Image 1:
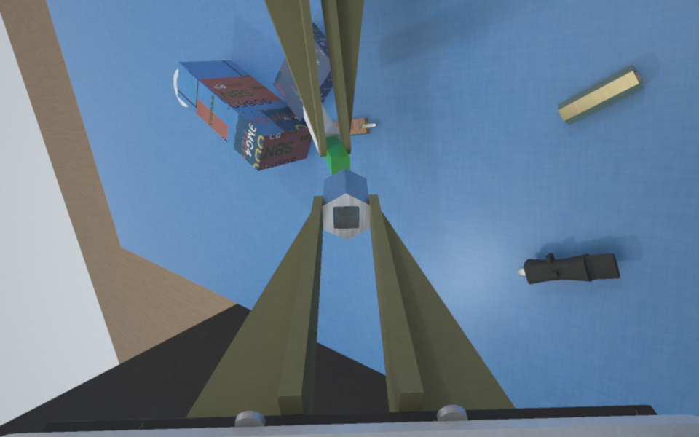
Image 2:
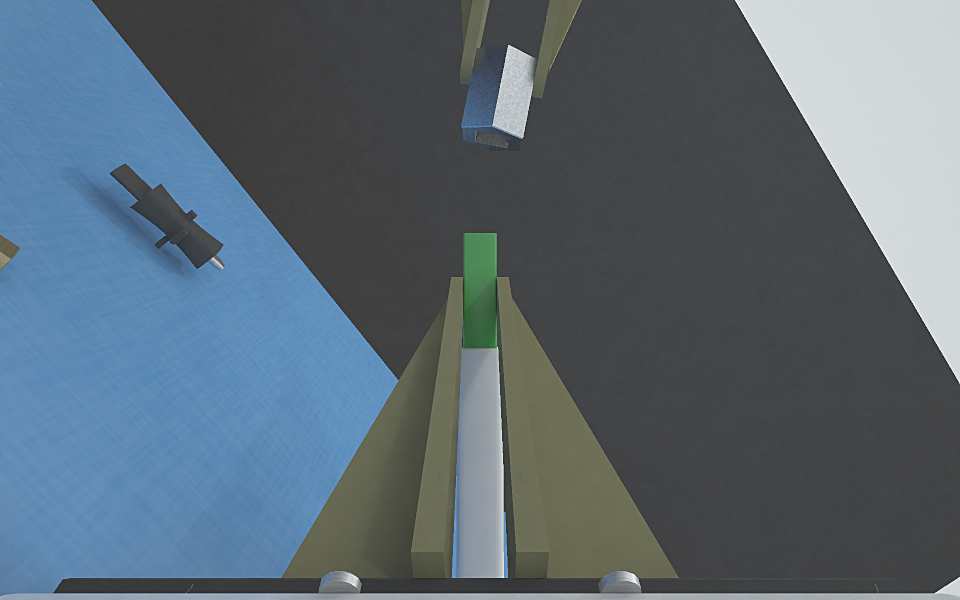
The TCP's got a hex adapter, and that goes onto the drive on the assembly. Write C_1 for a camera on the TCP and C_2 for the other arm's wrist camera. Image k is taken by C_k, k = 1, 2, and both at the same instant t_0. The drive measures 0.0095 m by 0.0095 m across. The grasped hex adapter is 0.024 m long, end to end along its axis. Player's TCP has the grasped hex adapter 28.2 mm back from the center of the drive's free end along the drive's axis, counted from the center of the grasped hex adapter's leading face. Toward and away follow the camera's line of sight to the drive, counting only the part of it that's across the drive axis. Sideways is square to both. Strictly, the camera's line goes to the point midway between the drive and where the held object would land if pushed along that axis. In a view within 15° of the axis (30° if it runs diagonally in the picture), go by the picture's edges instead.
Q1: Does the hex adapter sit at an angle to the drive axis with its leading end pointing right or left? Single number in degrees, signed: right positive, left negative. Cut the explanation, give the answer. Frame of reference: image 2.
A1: -11

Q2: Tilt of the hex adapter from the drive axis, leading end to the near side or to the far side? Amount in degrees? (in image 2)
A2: 0 degrees

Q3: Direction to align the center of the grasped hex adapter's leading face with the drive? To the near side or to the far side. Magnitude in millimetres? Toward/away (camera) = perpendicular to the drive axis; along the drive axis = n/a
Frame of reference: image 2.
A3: 1 mm to the far side

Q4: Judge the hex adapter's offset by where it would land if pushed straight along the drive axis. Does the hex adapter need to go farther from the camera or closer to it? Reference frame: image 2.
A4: Farther from the camera, by 1 mm.

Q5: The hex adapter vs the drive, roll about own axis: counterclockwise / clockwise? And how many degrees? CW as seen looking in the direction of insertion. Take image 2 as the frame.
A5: 0 degrees
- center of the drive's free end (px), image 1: [340, 166]
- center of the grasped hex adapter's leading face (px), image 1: [345, 189]
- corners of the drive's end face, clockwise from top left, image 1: [331, 158], [350, 156], [350, 174], [331, 176]
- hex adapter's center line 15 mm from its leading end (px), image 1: [346, 206]
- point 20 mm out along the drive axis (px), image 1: [349, 183]
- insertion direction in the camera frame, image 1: [-0.21, -0.49, 0.85]
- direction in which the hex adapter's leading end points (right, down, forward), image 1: [-0.02, -0.51, 0.86]
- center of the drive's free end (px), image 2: [480, 236]
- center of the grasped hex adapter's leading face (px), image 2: [491, 139]
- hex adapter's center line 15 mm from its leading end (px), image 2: [501, 90]
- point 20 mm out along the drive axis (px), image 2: [480, 168]
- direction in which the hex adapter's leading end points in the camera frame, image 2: [-0.19, 0.98, -0.06]
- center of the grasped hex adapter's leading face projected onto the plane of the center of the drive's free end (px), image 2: [491, 235]
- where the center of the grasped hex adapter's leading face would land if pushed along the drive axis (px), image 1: [334, 165]

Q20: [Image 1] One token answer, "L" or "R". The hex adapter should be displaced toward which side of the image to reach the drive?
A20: R

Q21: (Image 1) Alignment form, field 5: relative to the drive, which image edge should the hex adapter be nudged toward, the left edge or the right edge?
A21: Right edge
